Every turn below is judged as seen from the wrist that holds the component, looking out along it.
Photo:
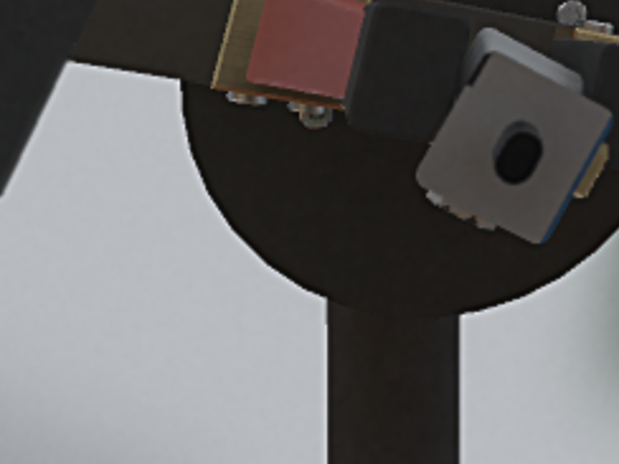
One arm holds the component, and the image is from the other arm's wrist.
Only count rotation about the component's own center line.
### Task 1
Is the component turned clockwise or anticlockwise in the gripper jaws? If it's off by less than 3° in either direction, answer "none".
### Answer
anticlockwise
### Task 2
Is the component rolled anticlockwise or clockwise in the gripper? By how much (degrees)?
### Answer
anticlockwise, 17.1°
